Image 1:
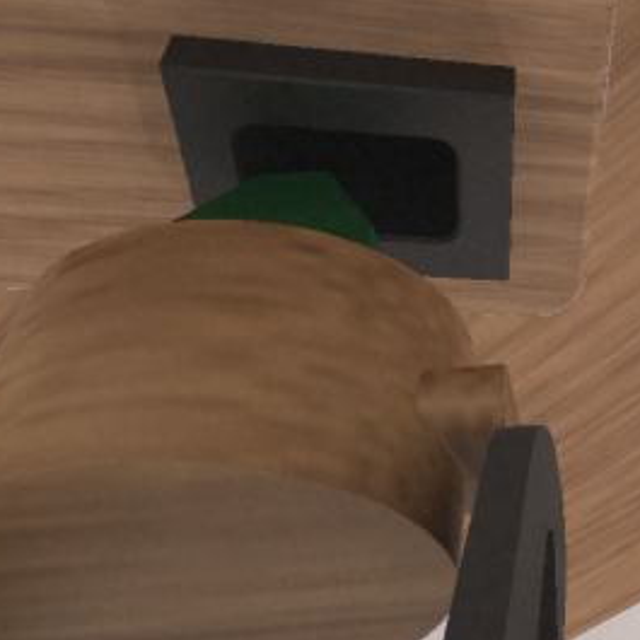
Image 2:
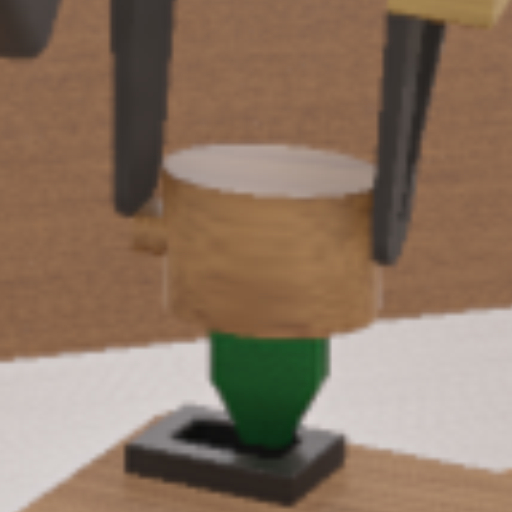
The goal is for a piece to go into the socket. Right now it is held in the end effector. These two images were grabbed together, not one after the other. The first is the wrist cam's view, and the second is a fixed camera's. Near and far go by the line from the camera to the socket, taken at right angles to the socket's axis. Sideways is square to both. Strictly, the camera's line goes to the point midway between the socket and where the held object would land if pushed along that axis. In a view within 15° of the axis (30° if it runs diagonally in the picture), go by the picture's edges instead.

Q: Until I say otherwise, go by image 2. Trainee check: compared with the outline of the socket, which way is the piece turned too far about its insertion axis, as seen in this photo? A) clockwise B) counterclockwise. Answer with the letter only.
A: B

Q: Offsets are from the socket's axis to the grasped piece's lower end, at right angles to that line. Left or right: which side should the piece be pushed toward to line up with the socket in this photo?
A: left

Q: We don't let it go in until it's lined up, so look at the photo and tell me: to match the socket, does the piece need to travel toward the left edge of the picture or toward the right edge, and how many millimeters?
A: Toward the left edge, 5.4 mm

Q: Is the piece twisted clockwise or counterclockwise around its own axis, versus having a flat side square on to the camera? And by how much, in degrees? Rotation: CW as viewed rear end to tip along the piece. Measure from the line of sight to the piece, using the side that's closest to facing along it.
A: Clockwise, 14°

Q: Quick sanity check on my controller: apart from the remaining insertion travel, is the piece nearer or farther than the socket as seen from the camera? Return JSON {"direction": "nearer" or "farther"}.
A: {"direction": "nearer"}

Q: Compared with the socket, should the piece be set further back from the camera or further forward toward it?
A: Further back
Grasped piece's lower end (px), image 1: (296, 192)
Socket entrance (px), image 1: (352, 187)
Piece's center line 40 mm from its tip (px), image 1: (216, 501)
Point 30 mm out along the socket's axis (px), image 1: (309, 400)
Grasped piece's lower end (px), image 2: (267, 440)
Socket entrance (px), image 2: (236, 437)
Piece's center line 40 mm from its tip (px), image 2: (272, 217)
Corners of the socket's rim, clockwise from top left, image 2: (167, 438), (198, 416), (305, 437), (276, 460)
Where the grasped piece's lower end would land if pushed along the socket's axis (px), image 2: (267, 441)
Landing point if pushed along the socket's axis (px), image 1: (297, 191)
